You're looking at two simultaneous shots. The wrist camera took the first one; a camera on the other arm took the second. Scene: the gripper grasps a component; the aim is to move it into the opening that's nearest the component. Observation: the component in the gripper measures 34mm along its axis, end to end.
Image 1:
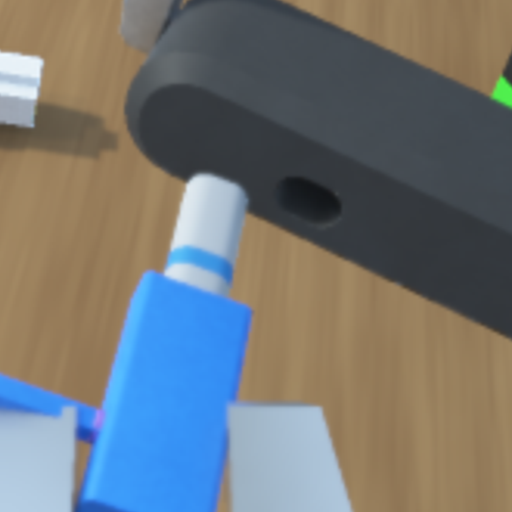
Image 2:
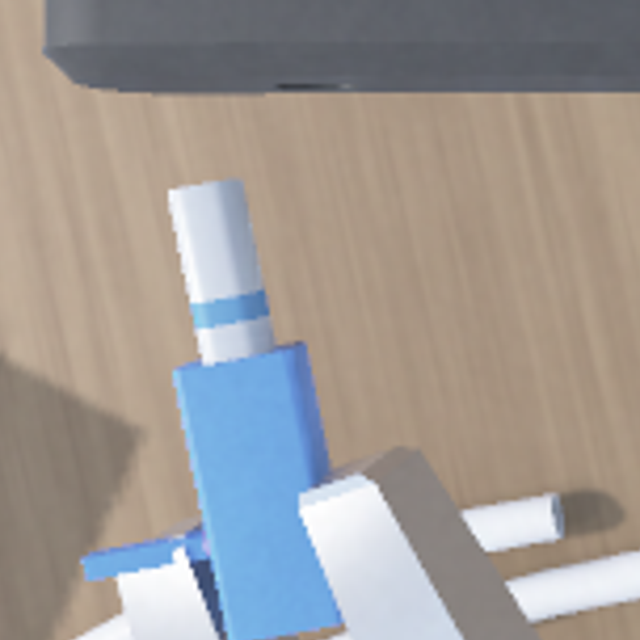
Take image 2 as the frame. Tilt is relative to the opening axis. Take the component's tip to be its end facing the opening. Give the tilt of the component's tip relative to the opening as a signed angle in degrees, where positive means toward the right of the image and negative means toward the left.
-11°
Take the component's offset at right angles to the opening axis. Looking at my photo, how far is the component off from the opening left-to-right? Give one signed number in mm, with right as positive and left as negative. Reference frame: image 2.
-8 mm
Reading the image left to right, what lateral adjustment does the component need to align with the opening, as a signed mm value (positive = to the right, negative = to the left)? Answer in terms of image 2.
+8 mm
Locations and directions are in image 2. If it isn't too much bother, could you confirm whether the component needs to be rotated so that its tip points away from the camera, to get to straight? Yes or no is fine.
Yes
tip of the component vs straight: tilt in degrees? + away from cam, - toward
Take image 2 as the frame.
-2°
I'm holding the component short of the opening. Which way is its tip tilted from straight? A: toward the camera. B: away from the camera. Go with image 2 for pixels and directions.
A
